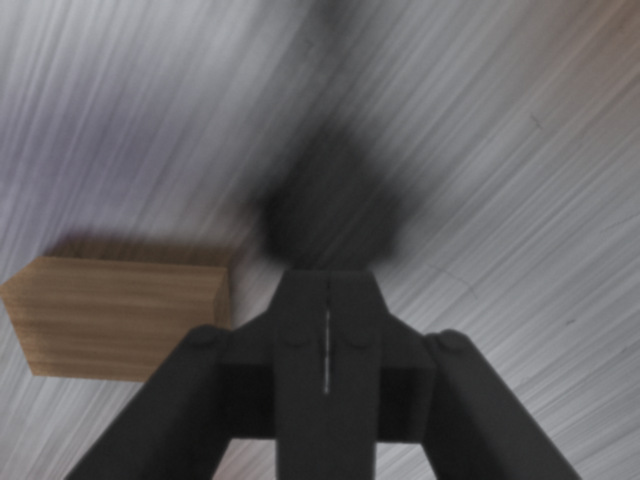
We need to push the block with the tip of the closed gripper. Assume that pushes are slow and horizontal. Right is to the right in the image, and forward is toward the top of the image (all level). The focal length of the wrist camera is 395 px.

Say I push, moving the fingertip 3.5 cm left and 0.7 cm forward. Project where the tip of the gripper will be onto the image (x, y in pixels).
[174, 278]

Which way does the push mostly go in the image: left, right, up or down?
left

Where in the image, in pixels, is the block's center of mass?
[129, 321]

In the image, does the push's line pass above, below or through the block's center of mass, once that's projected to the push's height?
Above it

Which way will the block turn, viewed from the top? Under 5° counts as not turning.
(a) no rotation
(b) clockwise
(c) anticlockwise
c

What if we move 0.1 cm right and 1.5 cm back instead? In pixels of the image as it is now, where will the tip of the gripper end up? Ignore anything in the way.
[329, 354]
